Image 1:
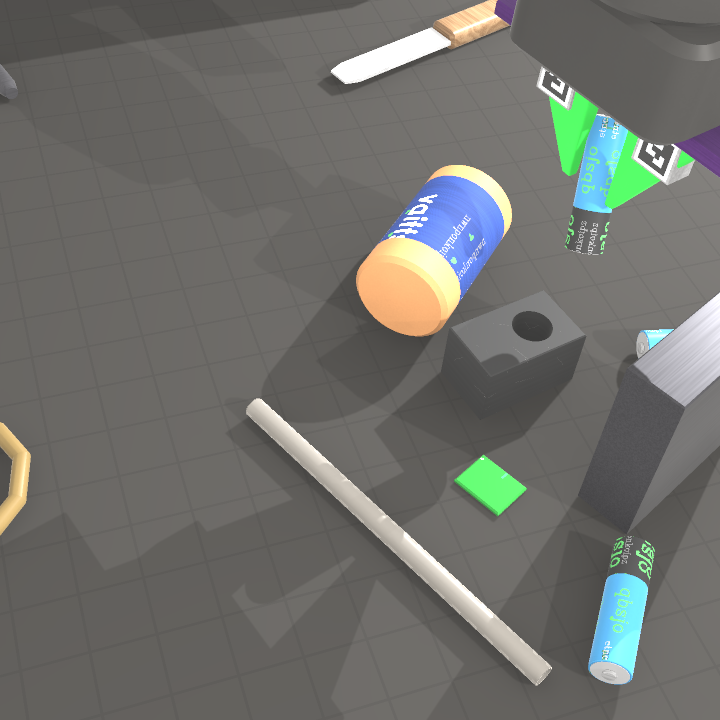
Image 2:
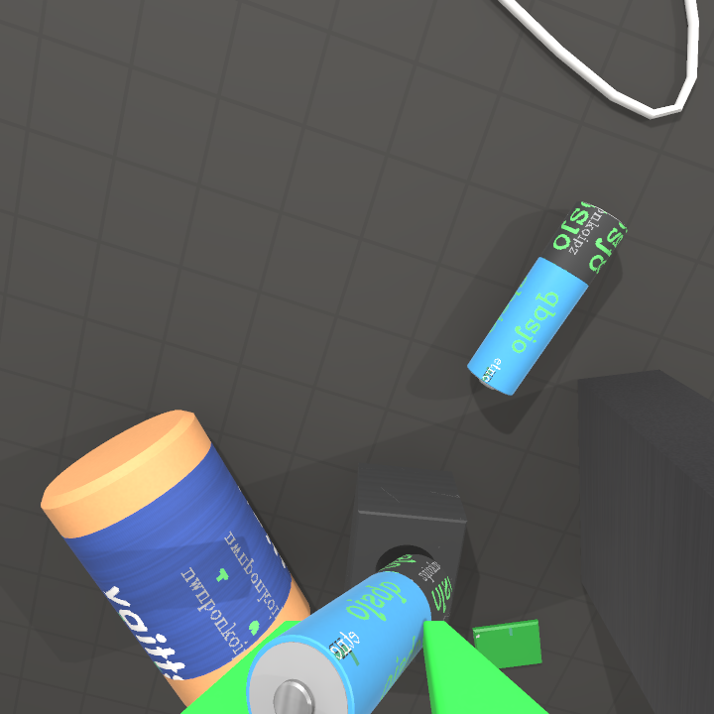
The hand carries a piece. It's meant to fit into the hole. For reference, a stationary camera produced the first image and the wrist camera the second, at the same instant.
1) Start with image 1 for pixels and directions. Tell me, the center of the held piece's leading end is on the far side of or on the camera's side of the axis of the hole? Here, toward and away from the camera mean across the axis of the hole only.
Far side

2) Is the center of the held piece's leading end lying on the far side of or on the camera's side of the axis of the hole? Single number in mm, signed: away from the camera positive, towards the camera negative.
16

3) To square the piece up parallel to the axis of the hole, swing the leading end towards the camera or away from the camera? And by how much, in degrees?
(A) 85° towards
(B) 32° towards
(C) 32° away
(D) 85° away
C

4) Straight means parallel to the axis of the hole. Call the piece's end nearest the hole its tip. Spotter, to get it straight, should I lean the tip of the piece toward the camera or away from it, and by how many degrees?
Away from the camera, 32°
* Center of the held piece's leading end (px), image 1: x=583, y=250
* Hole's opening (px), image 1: x=532, y=326
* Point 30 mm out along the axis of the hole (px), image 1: x=547, y=271
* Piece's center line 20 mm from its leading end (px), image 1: x=594, y=198
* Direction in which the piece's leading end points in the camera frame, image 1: [-0.15, 0.95, 0.28]
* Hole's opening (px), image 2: x=406, y=571
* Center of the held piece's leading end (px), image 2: x=417, y=590
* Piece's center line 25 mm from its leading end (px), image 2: x=372, y=631
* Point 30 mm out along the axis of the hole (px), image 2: x=416, y=664
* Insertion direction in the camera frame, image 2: [0.00, -0.29, 0.96]
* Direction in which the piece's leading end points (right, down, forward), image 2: [0.37, 0.12, 0.92]
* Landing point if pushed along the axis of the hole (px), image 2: x=406, y=508
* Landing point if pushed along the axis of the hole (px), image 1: x=566, y=306
